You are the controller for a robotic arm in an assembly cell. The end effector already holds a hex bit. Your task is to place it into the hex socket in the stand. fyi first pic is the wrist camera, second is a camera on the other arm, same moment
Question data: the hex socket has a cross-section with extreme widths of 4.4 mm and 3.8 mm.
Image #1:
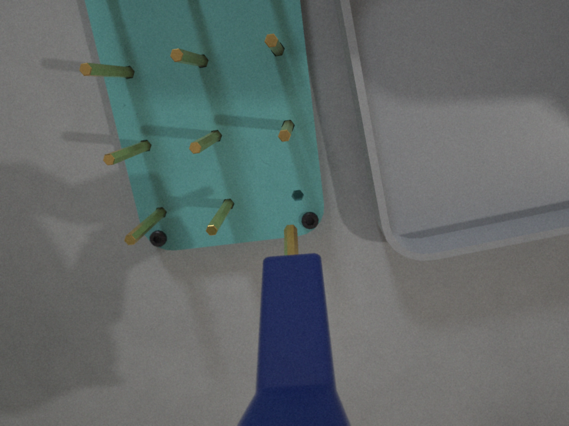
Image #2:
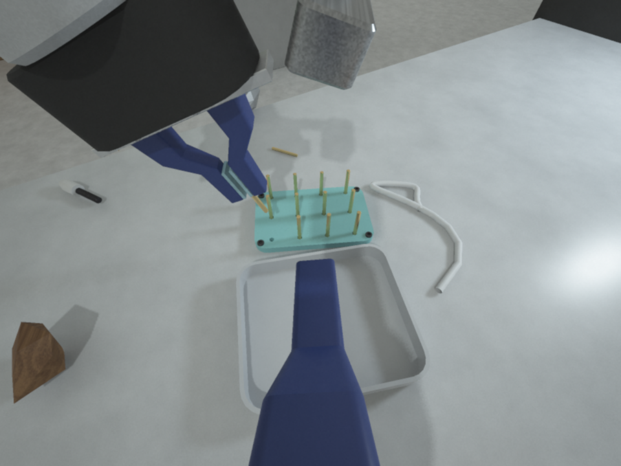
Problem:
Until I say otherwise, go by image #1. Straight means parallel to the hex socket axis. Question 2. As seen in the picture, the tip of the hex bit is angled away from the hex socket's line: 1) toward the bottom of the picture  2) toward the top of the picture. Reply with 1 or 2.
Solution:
2
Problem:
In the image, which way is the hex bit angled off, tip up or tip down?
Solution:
Tip up
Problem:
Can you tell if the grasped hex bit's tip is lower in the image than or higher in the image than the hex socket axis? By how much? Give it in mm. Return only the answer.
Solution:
0 mm
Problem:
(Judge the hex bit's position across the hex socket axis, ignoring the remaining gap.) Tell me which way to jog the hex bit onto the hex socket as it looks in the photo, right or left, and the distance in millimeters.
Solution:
Right, 1 millimeter
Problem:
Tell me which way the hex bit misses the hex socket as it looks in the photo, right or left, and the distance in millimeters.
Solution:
Left, 1 millimeter
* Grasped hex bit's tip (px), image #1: (290,228)
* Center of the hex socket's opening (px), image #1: (297,195)
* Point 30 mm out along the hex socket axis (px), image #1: (296,222)
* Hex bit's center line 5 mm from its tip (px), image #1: (291,241)
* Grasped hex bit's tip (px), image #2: (266,211)
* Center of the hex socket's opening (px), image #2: (271,239)
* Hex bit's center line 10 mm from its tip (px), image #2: (259,203)
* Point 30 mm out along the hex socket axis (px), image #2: (267,217)
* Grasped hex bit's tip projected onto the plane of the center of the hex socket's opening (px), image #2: (271,238)
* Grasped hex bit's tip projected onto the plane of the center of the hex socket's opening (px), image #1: (293,195)
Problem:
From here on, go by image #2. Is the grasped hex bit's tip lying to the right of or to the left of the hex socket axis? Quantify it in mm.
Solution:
0 mm
